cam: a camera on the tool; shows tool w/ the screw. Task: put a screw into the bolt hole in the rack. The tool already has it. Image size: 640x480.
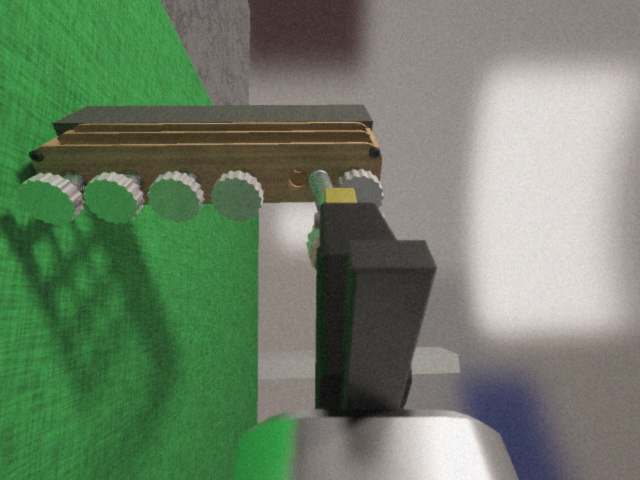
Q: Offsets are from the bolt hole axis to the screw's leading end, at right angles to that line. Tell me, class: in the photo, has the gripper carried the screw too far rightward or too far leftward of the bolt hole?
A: It has carried it too far rightward.

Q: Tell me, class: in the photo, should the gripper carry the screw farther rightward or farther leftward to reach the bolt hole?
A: It should carry it farther leftward.

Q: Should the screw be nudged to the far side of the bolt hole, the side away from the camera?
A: Yes

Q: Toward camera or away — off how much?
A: 9.0 mm toward the camera.

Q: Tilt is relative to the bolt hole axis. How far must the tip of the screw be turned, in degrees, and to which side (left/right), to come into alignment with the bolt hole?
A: 7 degrees, right
